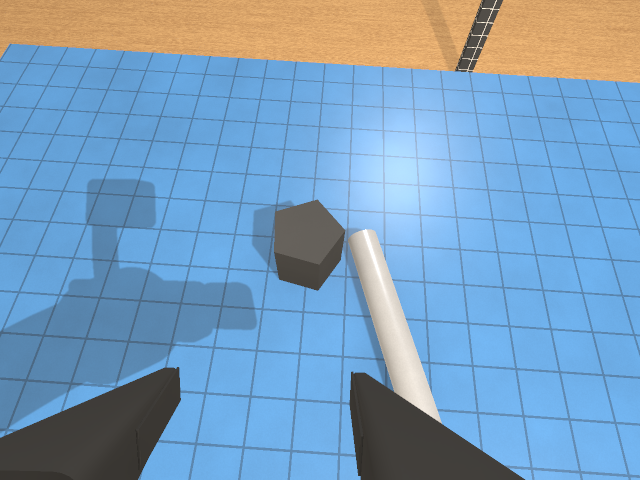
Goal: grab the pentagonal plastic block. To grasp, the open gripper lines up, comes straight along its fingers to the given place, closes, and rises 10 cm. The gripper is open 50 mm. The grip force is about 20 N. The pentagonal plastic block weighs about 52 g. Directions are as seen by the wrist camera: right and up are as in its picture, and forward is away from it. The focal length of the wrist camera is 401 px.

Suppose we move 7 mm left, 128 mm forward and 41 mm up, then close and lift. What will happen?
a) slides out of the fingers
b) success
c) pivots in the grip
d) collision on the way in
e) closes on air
d
